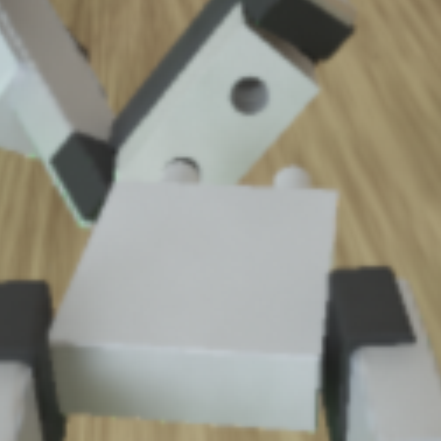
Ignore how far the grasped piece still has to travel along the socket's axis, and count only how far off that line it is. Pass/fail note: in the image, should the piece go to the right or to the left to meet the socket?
To the left
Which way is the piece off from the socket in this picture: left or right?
right
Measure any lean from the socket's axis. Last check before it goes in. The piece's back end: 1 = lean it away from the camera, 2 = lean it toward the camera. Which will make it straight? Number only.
2
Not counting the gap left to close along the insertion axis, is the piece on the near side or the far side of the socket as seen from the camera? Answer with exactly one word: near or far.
far
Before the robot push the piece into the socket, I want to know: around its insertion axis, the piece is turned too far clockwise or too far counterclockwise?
Too far clockwise
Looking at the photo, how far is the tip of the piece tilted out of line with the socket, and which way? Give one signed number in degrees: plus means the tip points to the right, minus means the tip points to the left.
9.8°
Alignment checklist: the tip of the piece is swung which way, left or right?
right
